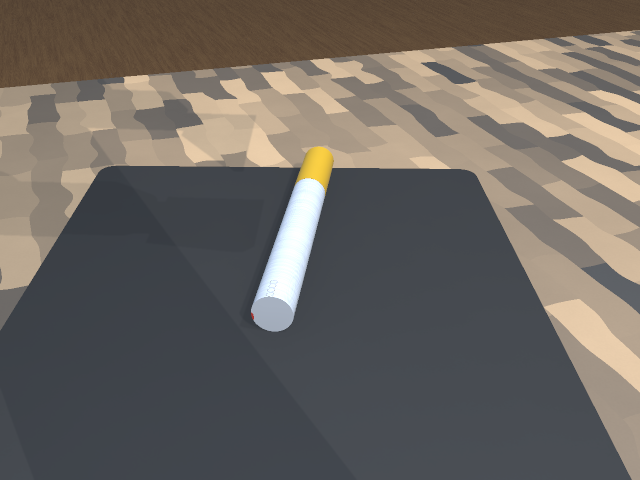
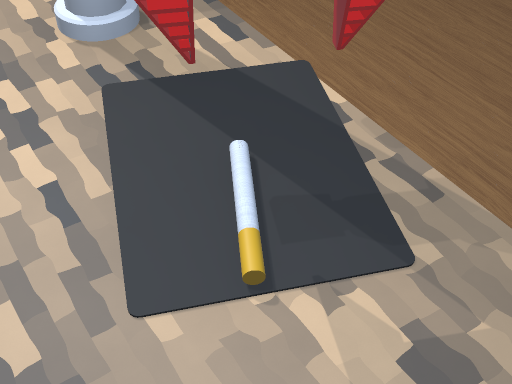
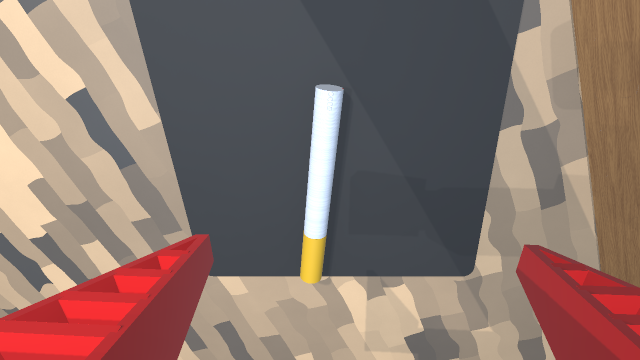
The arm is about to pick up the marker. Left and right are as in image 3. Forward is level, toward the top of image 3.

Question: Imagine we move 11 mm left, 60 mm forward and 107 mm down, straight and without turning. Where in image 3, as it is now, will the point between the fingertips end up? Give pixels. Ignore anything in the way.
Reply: (337, 29)

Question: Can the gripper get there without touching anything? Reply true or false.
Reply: true
